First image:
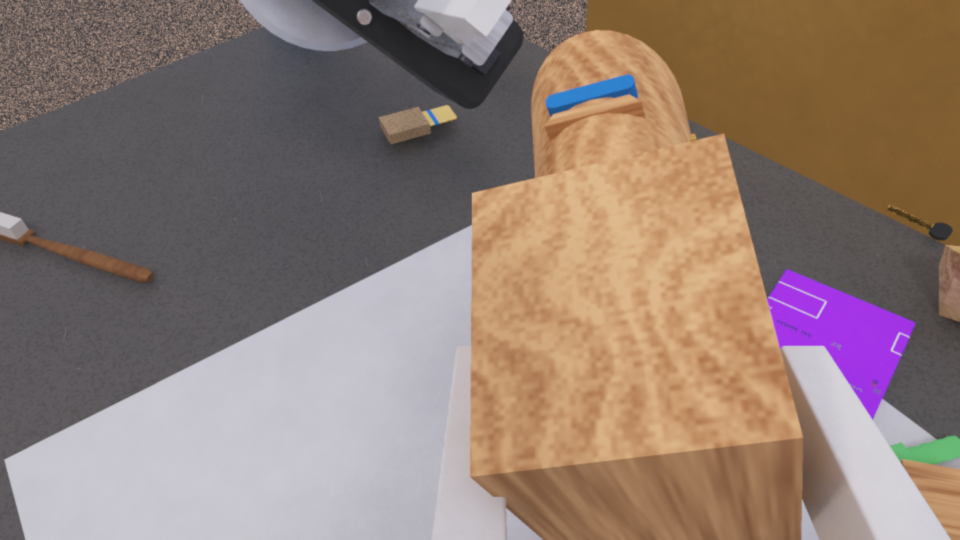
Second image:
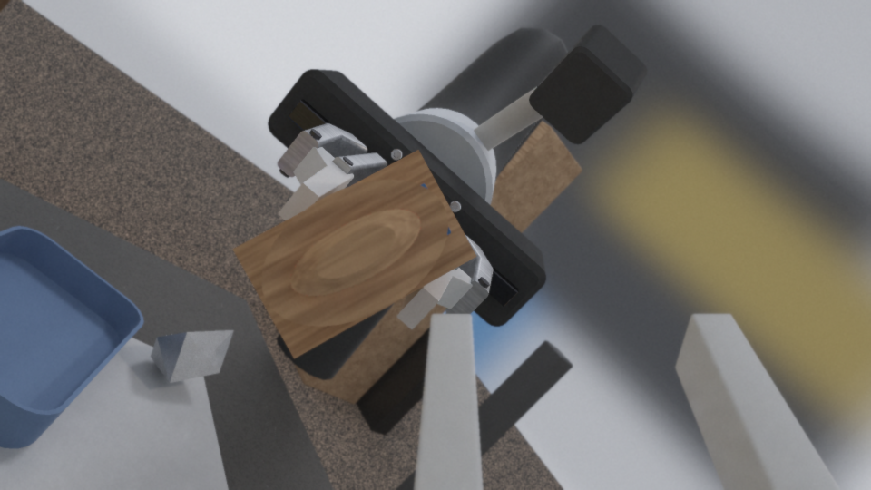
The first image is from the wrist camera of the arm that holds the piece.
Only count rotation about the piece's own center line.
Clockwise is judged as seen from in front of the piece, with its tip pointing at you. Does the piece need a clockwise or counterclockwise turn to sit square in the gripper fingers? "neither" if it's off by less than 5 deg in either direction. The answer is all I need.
counterclockwise
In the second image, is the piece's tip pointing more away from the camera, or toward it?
toward
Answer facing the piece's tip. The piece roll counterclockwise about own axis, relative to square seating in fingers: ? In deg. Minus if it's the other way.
-20.0
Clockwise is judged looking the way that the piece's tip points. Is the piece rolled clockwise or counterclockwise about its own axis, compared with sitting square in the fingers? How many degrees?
counterclockwise, 20.0 deg
